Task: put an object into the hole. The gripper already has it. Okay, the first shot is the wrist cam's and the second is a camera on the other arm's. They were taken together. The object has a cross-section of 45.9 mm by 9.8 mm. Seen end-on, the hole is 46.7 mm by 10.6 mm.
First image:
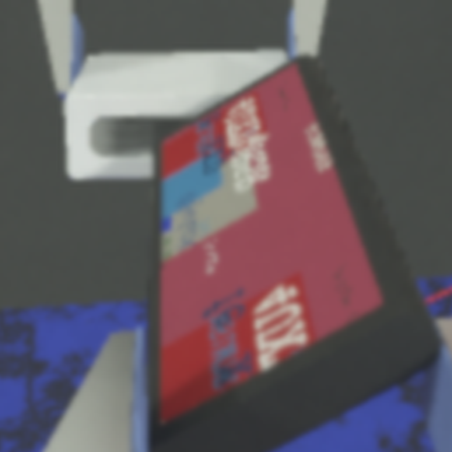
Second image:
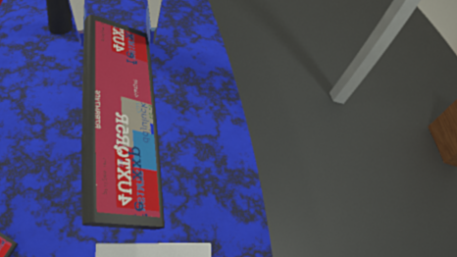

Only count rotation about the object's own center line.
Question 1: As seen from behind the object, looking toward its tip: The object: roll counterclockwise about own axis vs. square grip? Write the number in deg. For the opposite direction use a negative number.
+30.1
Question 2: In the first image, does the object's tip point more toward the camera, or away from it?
Away
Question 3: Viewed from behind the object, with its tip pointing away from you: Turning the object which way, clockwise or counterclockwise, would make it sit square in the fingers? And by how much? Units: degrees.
30.1° clockwise
